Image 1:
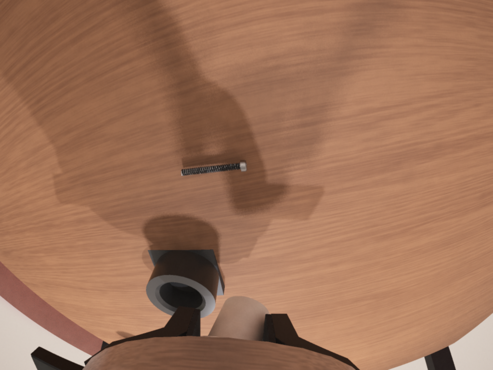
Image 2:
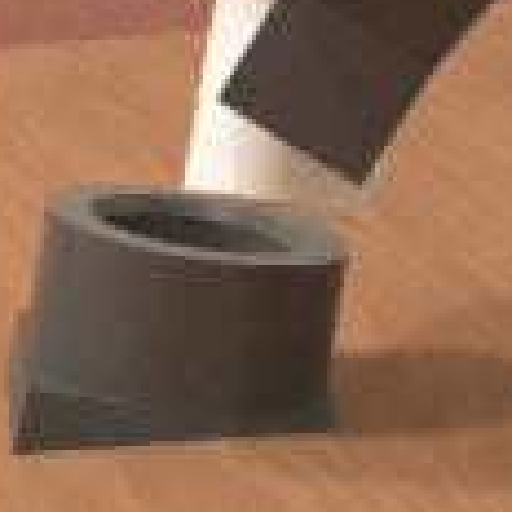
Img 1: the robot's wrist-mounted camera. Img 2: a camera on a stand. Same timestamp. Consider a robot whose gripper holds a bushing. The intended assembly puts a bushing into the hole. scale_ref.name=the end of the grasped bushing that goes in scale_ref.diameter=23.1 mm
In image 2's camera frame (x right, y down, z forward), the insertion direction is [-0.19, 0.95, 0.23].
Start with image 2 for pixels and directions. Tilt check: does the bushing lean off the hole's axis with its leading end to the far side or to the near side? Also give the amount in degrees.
near side, 16°
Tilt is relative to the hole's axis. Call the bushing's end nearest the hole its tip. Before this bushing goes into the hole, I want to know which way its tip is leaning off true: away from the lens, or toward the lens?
Toward the lens
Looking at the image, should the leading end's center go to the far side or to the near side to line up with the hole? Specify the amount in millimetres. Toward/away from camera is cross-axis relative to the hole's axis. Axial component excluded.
far side, 37.0 mm
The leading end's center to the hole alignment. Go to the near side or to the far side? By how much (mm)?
far side, 37.0 mm
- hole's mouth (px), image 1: (179, 299)
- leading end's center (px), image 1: (246, 311)
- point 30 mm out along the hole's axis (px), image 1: (167, 344)
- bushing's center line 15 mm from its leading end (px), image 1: (236, 335)
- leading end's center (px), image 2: (276, 207)
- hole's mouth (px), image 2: (198, 223)
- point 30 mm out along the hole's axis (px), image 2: (234, 1)
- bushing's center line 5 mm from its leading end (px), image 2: (283, 167)
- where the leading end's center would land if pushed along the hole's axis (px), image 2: (261, 300)
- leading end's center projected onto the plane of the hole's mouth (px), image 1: (246, 293)
